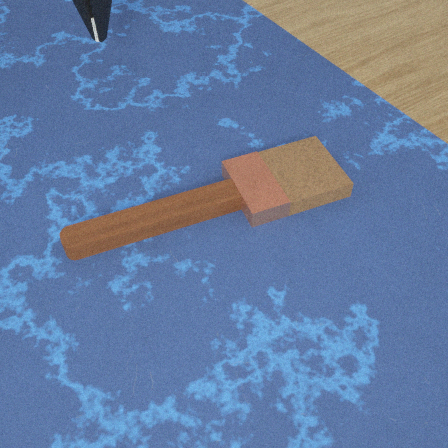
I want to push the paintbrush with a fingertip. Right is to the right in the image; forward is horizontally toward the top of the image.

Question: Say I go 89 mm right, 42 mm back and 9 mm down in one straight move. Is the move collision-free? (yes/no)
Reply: yes
